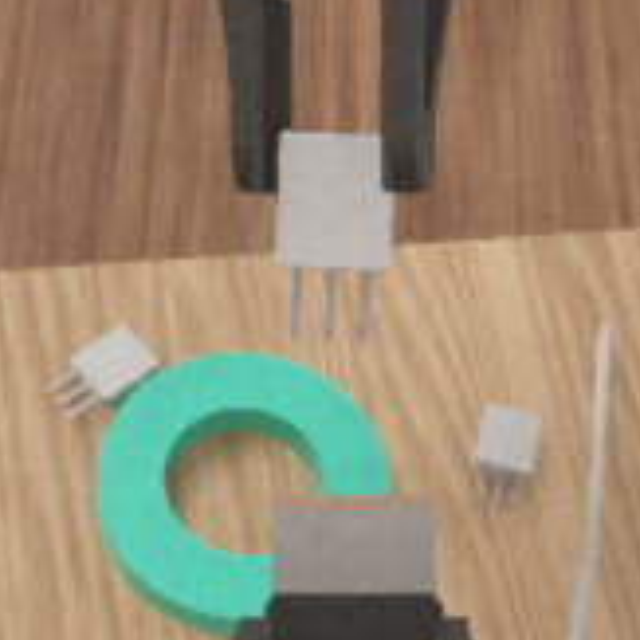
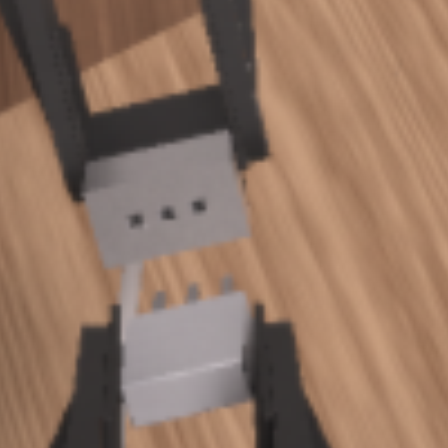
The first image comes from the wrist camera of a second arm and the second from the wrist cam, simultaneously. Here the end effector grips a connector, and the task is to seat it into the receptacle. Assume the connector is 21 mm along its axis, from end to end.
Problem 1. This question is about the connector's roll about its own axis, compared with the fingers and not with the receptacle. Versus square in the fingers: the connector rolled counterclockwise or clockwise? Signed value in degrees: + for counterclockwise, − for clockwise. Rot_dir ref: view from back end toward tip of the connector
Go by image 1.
15
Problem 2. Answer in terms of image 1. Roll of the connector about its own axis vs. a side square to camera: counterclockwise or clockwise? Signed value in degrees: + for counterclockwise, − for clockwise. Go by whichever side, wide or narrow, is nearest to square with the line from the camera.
1
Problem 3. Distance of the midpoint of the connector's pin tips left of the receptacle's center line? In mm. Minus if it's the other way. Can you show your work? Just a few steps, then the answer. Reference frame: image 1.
Tip at [328, 341], receptacle at [353, 502]
Gap along the axis ≈ 16.4 mm
Pushed straight in, it lands at [328, 500]
Its miss has a component of 24.4 px left
Scale that way ≈ 9.74 px/mm
Offset = 24.4 / 9.74 = 2.5 mm
=> 2.5
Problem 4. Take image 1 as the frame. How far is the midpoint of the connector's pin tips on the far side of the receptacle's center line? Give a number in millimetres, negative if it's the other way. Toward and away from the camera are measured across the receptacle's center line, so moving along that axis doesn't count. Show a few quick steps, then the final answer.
Image 1: tip at [328, 341], receptacle at [353, 502]
Image 2: tip at [194, 288], receptacle at [167, 214]
Let g be the gap along the axis, d the offset away from image 1's camera, and s the offset to the right in image 1
s ≈ -2.5 mm
In image 1 it looks 16.4 mm out along the axis: 0.99 g + 0.16 d = 16.4
In image 2 it looks 7.3 mm out along the axis: 0.41 g + 0.88 d + 0.23 s = 7.3
Solving: g = 16.4 mm, d = 1.3 mm
=> 1.3
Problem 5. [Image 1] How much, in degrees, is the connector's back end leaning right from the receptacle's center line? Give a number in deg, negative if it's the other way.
2
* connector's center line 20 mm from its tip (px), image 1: [337, 144]
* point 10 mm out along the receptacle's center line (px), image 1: [353, 404]
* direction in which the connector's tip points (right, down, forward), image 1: [-0.04, 1.00, 0.07]
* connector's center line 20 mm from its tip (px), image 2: [187, 389]
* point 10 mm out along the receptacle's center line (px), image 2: [166, 254]
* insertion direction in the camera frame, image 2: [0.00, -0.33, 0.95]
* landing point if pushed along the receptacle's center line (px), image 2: [192, 220]
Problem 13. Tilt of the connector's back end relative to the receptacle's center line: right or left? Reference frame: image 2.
left
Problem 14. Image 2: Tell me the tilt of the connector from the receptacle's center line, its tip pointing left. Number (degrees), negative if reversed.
-2
